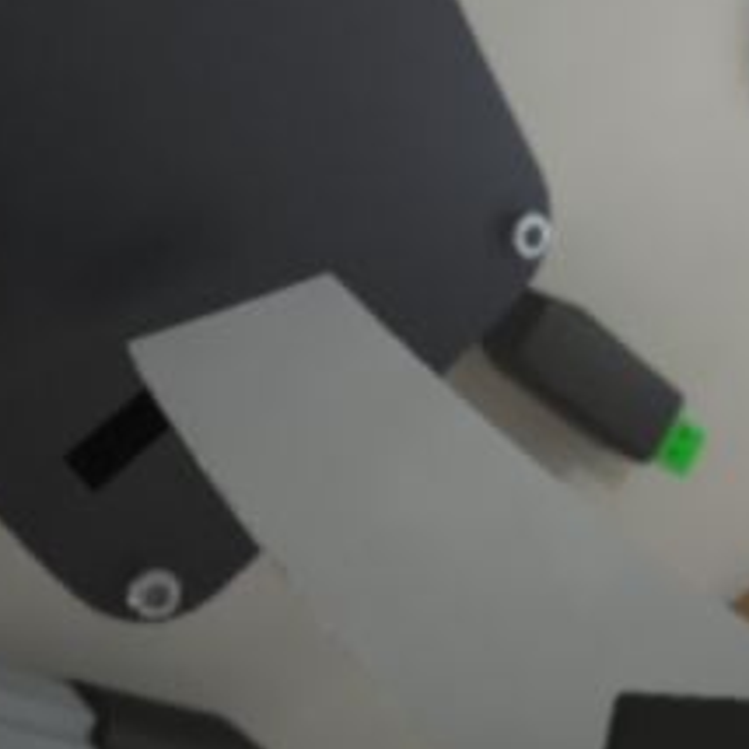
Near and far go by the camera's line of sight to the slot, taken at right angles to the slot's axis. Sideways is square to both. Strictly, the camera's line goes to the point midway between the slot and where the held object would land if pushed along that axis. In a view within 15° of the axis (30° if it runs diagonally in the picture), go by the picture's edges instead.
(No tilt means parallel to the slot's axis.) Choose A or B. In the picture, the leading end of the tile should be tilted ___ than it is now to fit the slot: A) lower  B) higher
A
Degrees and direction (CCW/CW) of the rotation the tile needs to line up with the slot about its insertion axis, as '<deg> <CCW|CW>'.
16 CCW
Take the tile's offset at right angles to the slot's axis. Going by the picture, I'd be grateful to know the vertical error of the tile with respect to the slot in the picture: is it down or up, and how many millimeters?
Up, 9.6 mm
